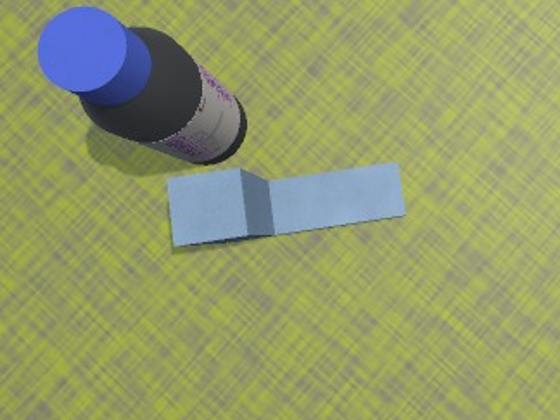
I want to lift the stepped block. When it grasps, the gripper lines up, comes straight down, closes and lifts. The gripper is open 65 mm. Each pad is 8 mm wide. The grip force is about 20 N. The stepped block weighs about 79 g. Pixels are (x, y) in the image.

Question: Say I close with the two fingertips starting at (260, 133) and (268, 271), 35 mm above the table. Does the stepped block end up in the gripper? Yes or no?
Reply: Yes
